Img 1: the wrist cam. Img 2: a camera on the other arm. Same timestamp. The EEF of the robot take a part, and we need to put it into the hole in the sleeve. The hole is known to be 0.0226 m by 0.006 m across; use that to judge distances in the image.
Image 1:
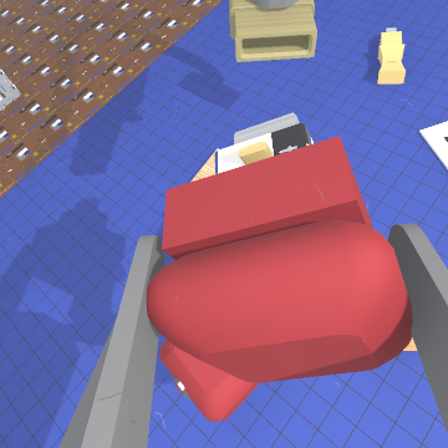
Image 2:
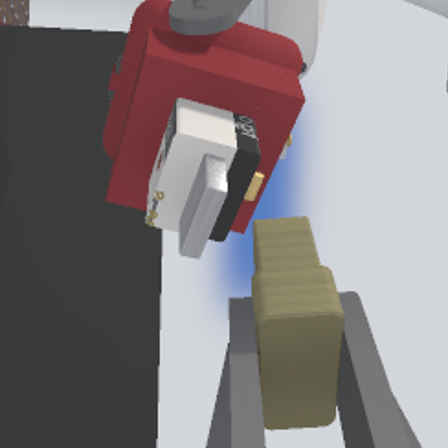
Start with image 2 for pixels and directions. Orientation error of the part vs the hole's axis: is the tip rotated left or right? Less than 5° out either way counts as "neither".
neither
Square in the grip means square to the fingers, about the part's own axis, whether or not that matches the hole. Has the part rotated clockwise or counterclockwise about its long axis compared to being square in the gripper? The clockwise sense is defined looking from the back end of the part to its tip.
Counterclockwise
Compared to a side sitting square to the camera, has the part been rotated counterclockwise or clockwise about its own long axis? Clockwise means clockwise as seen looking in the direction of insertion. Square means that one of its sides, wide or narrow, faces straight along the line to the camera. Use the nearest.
Counterclockwise
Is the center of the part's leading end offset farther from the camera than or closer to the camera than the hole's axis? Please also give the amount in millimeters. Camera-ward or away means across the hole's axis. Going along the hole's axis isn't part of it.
4 mm farther
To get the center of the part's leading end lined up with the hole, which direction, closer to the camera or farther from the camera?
Closer
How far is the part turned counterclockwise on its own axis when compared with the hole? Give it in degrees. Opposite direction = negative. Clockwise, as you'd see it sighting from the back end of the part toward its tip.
22.3
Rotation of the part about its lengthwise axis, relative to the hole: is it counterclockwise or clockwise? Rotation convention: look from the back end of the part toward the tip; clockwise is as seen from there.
Counterclockwise
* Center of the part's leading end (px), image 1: (266, 127)
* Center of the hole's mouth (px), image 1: (275, 46)
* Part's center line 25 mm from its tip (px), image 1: (273, 187)
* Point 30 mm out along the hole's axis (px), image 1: (285, 107)
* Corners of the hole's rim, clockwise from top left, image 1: (242, 41), (310, 36), (308, 52), (242, 56)
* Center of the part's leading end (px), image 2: (202, 225)
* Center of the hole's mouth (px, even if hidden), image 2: (280, 271)
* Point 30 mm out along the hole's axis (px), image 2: (265, 185)
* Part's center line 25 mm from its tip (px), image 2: (200, 166)
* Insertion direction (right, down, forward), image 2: [0.02, 0.61, -0.79]
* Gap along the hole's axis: 23 mm
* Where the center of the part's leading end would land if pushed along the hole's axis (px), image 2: (204, 294)
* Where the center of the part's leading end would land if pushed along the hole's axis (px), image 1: (260, 83)
